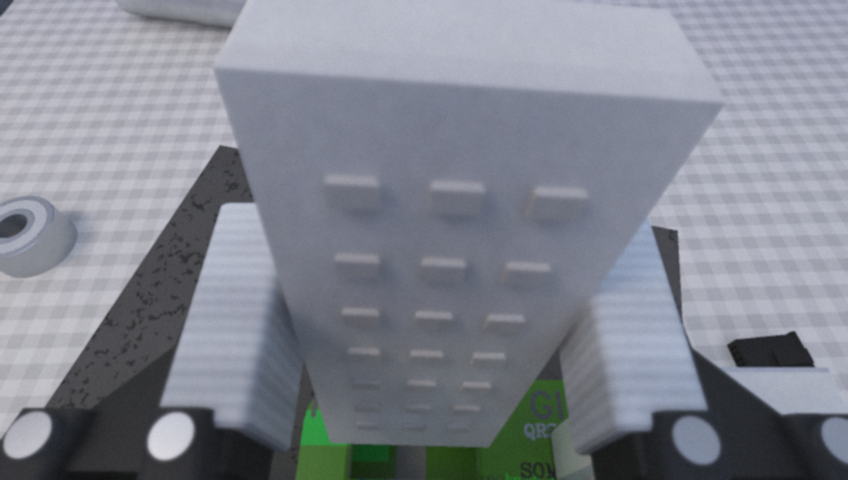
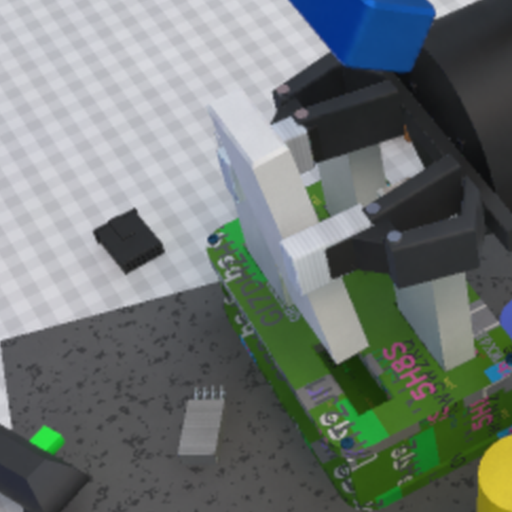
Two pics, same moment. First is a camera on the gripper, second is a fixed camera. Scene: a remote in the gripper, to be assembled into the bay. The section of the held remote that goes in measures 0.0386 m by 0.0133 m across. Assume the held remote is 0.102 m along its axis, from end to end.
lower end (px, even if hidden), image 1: (410, 418)
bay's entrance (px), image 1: (413, 453)
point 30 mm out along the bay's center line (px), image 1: (409, 434)
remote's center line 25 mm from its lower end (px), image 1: (416, 382)
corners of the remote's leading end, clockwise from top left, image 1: (342, 395), (479, 400), (481, 443), (336, 439)
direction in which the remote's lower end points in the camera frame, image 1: [-0.07, 0.62, 0.78]
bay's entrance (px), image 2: (351, 370)
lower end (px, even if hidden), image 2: (331, 325)
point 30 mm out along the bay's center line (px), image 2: (340, 321)
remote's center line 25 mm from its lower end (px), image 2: (312, 281)
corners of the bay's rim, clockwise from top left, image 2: (312, 344), (344, 329), (391, 397), (358, 414)
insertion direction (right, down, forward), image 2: [0.07, 0.63, 0.78]
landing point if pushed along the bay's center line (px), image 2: (342, 374)
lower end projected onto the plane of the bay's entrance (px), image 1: (414, 440)
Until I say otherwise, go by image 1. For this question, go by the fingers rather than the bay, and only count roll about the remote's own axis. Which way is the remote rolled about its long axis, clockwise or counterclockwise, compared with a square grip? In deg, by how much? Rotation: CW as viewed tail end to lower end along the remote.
0°
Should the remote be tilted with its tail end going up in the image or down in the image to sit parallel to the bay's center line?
down
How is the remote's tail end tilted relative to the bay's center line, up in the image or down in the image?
up
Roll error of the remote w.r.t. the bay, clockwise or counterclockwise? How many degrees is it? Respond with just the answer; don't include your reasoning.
0°
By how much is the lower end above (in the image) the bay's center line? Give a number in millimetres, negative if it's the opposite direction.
+4
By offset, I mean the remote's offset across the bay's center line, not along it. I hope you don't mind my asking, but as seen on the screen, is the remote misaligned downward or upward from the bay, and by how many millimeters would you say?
Upward, 4 mm
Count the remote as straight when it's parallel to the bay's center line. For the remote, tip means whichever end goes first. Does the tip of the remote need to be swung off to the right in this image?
Yes.
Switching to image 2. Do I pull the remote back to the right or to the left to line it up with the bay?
right
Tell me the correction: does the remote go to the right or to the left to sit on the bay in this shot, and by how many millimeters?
To the right, 4 millimeters
